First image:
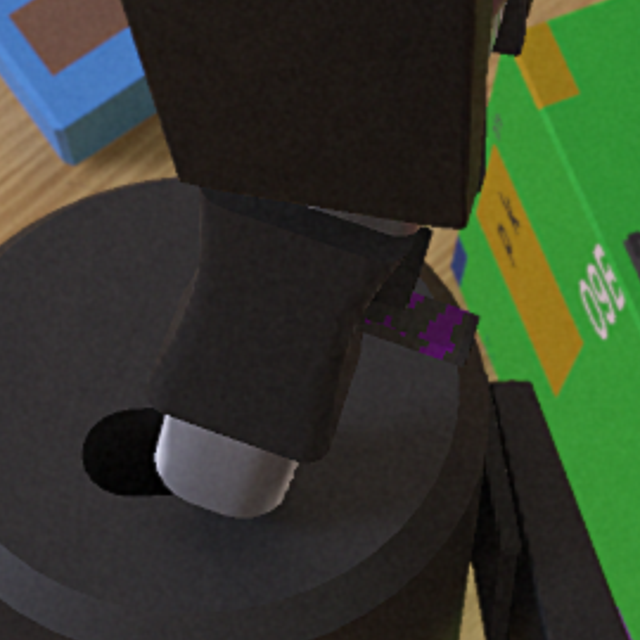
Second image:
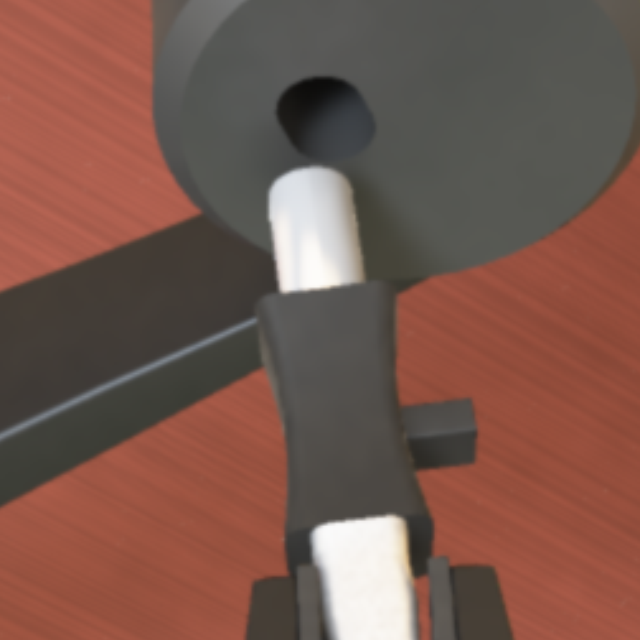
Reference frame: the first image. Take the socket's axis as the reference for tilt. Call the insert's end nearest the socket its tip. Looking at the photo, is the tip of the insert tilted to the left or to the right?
To the left.

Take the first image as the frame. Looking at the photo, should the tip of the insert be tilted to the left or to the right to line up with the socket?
To the right.

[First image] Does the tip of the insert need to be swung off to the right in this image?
Yes.

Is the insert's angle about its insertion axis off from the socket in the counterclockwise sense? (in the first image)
No.

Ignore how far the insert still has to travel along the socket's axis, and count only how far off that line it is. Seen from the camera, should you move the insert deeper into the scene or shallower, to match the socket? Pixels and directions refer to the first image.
Deeper

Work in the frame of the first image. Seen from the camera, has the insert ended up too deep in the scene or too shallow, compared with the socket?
Too shallow

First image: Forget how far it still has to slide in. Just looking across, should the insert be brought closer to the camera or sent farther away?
farther away

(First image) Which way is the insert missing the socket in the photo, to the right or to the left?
It's missing it to the right.

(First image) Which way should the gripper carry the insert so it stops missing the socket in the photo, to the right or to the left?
It should carry it to the left.
